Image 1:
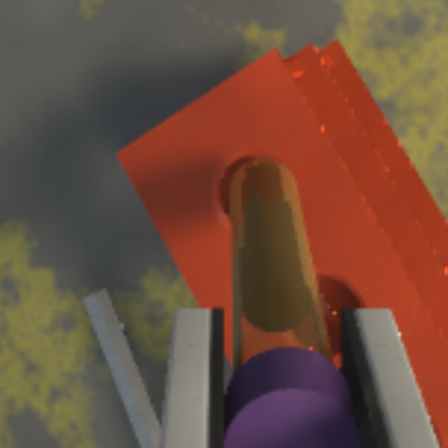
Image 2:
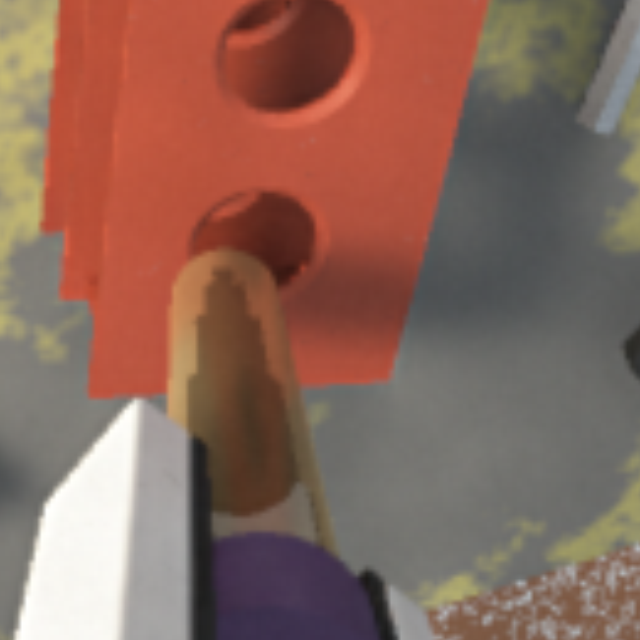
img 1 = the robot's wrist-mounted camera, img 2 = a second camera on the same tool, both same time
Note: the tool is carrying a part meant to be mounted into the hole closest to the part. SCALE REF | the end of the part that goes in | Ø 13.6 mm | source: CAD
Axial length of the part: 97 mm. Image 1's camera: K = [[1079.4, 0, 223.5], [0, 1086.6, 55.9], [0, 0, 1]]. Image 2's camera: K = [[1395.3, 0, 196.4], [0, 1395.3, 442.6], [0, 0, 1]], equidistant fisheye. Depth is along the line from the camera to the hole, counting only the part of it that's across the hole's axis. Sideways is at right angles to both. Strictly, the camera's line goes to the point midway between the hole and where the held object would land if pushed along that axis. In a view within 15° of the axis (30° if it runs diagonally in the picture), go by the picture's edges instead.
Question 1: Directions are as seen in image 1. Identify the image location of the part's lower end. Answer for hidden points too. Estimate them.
(263, 188)
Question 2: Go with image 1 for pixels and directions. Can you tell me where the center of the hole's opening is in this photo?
(253, 196)
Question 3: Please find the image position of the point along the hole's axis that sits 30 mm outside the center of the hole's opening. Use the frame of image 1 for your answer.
(194, 223)
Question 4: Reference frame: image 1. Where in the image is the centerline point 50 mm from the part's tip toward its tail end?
(274, 289)
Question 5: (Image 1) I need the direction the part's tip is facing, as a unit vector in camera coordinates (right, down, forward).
[0.00, -0.20, 0.98]
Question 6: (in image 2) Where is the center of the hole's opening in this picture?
(257, 250)
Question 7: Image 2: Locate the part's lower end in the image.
(224, 298)
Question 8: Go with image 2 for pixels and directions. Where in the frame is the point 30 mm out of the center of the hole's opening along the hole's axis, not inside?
(326, 391)
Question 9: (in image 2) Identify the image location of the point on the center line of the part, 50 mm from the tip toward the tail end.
(239, 444)
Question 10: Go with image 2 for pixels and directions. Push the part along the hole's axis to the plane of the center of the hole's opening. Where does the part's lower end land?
(203, 250)
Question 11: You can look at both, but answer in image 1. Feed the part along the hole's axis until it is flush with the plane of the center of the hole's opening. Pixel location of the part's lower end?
(282, 180)
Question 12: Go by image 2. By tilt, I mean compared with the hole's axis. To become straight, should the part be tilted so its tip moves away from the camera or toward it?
It should be tilted so its tip moves toward the camera.
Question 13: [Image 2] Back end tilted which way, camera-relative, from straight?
Toward the camera.
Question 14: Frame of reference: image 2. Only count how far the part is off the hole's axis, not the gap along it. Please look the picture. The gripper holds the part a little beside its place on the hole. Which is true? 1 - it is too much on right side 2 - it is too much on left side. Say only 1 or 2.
2
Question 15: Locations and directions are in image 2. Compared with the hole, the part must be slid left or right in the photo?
Right
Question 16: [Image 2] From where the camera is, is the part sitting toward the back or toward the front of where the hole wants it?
front
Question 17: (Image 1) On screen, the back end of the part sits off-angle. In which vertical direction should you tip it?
Up
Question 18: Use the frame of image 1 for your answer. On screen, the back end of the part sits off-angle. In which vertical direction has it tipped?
Down
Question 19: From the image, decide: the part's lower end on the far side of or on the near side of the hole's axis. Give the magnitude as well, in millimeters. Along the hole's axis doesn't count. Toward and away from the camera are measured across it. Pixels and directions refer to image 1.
near side, 8 mm
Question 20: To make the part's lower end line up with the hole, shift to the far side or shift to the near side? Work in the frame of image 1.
far side
